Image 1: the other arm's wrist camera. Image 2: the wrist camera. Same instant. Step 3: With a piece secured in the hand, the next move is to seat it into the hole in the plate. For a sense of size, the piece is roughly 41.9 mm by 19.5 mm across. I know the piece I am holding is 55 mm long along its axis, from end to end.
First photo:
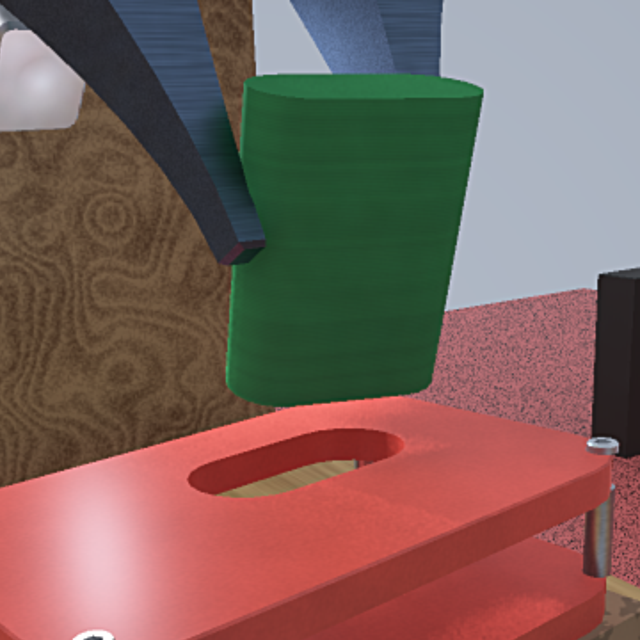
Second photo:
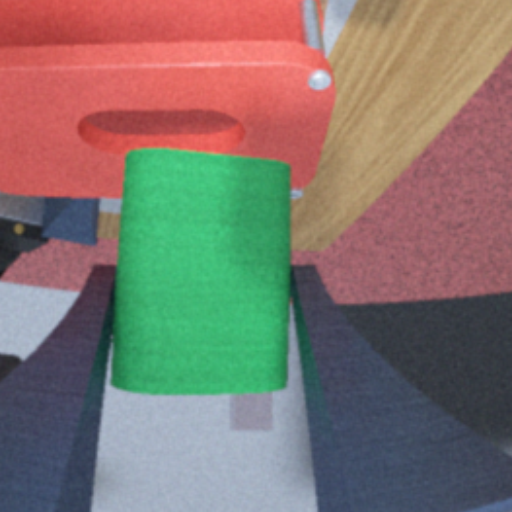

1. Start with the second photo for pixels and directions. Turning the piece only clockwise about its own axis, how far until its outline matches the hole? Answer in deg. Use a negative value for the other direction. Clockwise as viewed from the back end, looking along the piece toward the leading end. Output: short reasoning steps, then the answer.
Across its leading end, its midline runs from [126, 153] to [286, 170]
Matched to the hole, that would run from [127, 160] to [294, 164]
So it's rolled about 19° clockwise
=> -19

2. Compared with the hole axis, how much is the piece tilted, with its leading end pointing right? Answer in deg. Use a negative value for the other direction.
+1

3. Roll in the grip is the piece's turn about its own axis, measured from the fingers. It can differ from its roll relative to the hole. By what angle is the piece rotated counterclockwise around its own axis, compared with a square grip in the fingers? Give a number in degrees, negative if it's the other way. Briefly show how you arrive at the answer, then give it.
Across its leading end, its midline runs from [126, 153] to [286, 170]
Square in the fingers, that would run from [126, 159] to [293, 165]
So it's rolled about 16° clockwise
=> -16

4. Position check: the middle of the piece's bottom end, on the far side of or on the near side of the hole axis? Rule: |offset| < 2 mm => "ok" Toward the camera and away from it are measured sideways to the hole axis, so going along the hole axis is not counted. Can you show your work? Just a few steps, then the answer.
The second photo: leading end at [210, 163], hole at [160, 134]
The first photo: leading end at [330, 377], hole at [299, 459]
Let g be the gap along the axis, d the offset away from the second photo's camera, and s the offset to the right in the second photo
s ≈ 13.1 mm
In the second photo it looks 6.3 mm out along the axis: 0.86 g + 0.52 d - 0.03 s = 6.3
In the first photo it looks 15.6 mm out along the axis: 0.95 g - 0.26 d + 0.18 s = 15.6
Solving: g = 12.0 mm, d = -7.0 mm
=> Near side

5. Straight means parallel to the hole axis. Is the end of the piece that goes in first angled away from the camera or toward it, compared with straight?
toward
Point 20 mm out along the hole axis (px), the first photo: [293, 354]
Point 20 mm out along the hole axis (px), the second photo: [155, 202]
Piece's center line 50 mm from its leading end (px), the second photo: [201, 368]
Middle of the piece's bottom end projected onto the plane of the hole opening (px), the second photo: [210, 121]
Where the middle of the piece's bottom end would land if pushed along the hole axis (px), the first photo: [332, 436]
